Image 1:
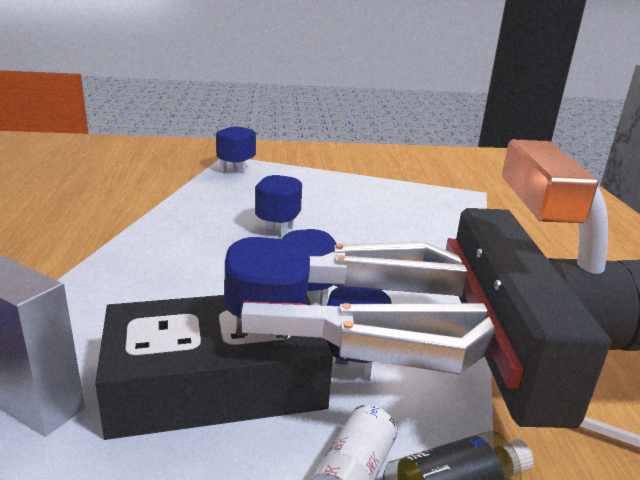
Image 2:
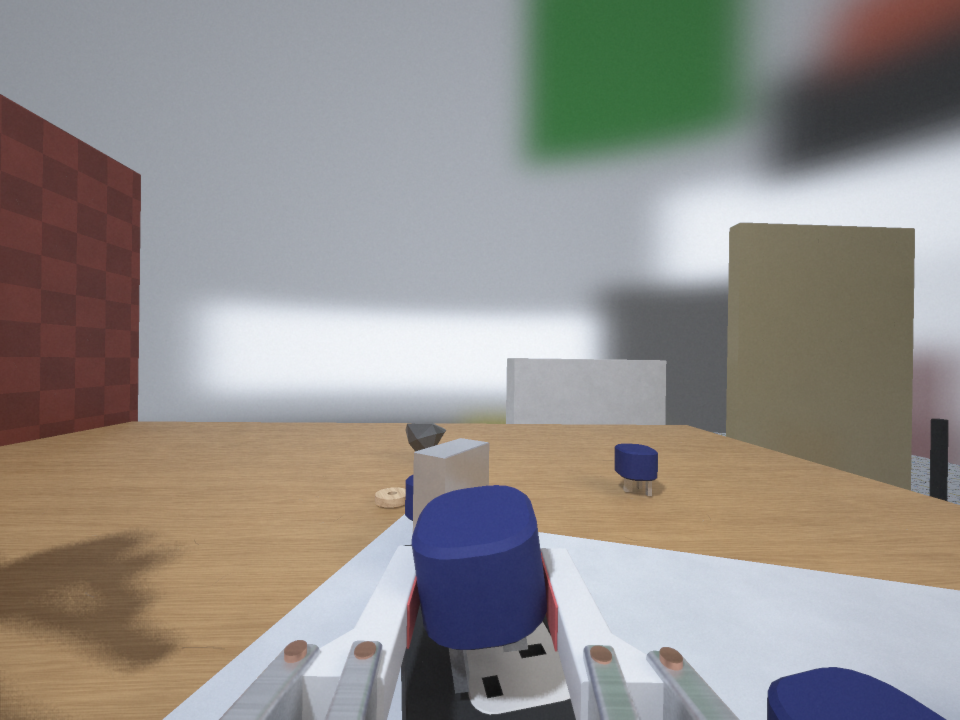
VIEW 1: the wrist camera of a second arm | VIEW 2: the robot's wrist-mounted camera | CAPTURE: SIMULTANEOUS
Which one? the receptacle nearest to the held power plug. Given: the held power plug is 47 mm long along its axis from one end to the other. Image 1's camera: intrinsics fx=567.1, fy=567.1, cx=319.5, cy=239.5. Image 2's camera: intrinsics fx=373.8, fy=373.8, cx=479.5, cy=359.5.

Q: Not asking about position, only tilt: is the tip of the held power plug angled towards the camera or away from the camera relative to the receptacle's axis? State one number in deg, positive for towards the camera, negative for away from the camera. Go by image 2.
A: -4

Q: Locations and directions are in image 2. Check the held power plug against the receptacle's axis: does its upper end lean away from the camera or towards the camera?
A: towards

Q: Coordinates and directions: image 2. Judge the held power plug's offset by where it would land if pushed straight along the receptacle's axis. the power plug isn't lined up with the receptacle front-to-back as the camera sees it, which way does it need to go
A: back, away from the camera

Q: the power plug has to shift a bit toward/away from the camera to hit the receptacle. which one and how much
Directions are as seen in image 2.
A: away, 6 mm

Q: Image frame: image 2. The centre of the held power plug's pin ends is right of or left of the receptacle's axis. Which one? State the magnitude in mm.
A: left, 6 mm

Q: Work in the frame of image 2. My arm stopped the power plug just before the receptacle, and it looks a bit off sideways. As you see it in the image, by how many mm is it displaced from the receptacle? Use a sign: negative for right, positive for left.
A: +6 mm

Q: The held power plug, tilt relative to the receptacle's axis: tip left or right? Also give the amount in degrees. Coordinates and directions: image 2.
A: right, 8°

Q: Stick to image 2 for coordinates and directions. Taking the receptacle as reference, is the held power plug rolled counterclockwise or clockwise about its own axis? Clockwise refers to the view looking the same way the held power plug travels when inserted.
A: clockwise

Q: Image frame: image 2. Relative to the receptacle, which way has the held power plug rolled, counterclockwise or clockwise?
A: clockwise
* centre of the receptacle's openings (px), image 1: [254, 324]
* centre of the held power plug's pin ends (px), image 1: [263, 323]
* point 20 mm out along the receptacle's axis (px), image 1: [255, 294]
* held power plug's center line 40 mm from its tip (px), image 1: [267, 267]
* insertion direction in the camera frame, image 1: [-0.06, 0.89, 0.45]
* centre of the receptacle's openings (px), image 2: [511, 654]
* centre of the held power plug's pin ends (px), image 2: [492, 649]
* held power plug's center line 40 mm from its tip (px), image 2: [476, 532]
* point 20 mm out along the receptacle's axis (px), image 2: [511, 595]
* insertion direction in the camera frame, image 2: [-0.01, 1.00, 0.00]
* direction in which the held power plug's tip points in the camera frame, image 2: [0.13, 0.99, 0.05]
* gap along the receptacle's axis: 5 mm
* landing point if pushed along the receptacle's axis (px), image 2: [492, 666]
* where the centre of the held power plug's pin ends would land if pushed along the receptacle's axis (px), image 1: [263, 331]

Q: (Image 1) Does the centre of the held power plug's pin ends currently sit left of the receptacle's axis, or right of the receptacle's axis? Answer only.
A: right
